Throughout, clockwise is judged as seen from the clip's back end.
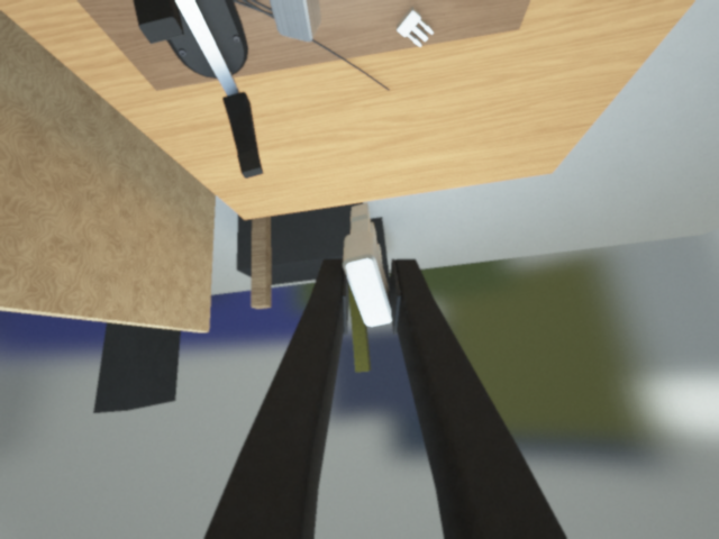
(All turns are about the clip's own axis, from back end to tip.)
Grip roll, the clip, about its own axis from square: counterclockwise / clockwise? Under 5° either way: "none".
Counterclockwise
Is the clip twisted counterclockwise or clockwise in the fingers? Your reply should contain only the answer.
Counterclockwise
